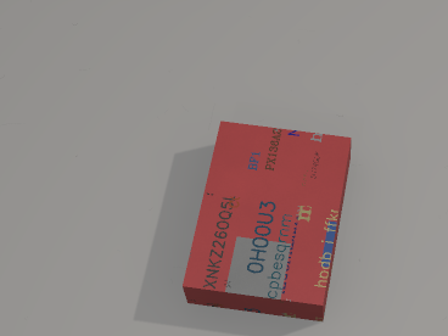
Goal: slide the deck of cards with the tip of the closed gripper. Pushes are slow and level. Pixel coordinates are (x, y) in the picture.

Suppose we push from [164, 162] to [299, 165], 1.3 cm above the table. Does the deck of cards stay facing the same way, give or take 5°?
No.
